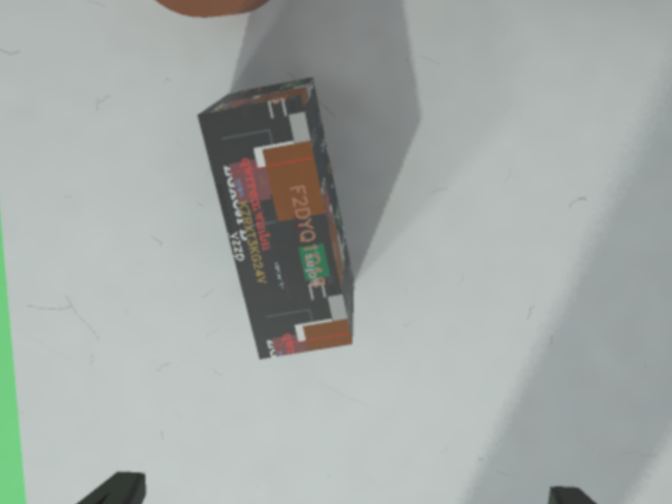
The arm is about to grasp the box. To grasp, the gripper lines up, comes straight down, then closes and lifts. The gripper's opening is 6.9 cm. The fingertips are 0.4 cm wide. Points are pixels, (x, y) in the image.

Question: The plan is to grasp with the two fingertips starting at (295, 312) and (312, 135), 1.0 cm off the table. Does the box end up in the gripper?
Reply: No
